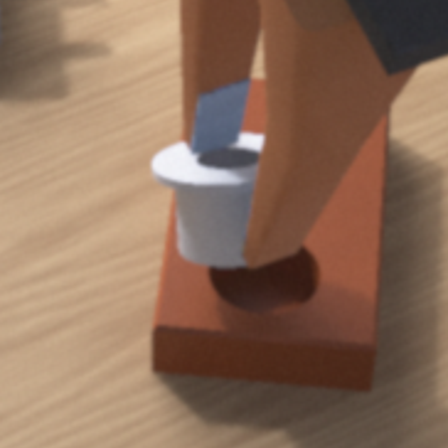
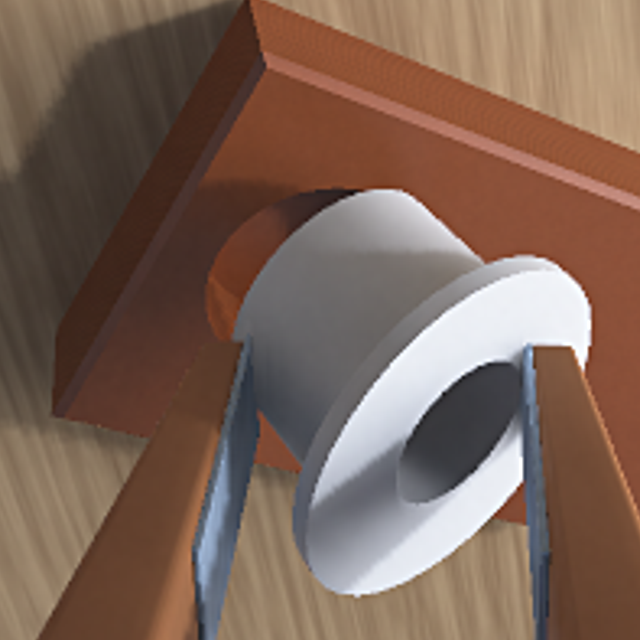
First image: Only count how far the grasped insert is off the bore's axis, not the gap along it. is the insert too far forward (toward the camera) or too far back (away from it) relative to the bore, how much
too far forward, 3.4 mm
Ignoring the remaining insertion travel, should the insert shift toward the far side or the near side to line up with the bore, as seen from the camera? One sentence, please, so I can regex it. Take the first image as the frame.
It should shift toward the far side.
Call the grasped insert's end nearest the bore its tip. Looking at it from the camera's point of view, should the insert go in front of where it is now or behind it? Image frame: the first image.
behind
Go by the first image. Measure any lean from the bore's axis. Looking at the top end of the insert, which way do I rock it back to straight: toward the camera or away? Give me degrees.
Toward the camera, 24°
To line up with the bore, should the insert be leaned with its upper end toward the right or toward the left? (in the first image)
Its upper end should be leaned toward the right.
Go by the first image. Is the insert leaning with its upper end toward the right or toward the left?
Its upper end is leaning toward the left.
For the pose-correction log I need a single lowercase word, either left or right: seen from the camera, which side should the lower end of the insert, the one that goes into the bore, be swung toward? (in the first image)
left
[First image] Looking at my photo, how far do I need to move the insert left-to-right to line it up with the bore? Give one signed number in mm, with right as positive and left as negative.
+6.5 mm
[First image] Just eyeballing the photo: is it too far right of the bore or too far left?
It's too far left.
